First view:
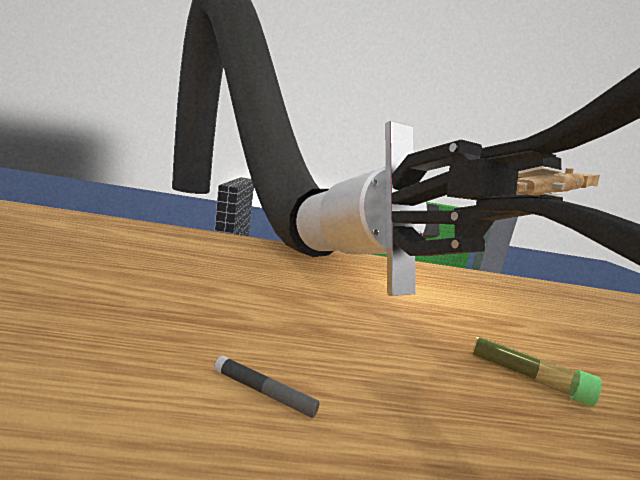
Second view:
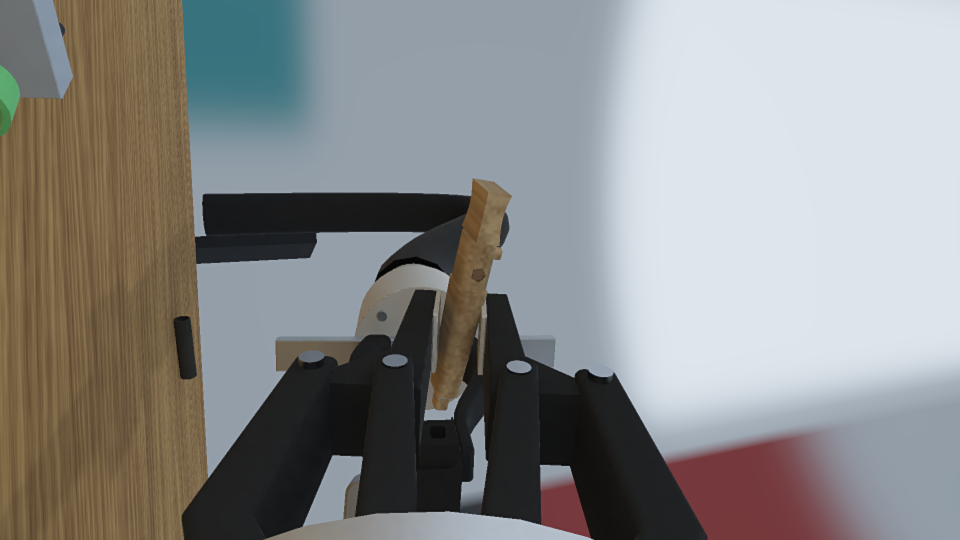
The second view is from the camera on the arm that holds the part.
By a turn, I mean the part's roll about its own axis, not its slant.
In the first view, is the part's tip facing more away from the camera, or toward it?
Toward
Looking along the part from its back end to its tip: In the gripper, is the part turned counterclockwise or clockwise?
Counterclockwise
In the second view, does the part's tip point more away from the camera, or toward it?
Away
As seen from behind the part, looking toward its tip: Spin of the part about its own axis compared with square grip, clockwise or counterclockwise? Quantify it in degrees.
Counterclockwise, 17 degrees
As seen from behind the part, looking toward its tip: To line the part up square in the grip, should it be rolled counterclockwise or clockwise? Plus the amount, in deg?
Clockwise, 17 degrees
